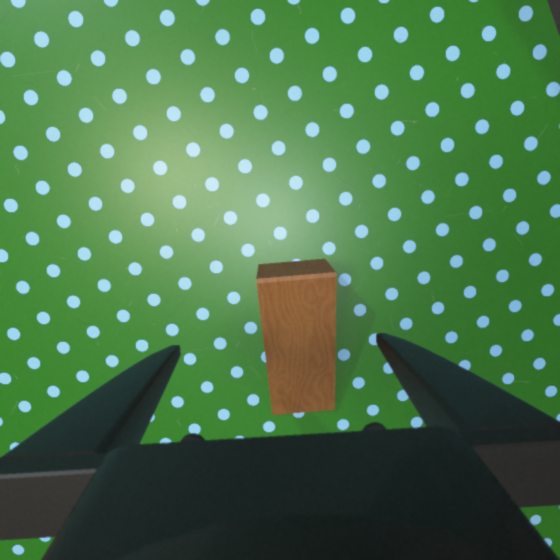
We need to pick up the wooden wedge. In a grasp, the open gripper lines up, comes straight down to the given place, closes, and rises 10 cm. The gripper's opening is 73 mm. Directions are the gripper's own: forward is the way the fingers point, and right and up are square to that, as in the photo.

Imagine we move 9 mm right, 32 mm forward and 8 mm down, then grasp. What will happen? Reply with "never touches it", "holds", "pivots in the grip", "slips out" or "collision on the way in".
never touches it

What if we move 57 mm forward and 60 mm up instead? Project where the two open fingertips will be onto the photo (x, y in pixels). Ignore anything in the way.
(192, 185) and (346, 177)

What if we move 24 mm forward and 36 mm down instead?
(199, 406) and (363, 397)
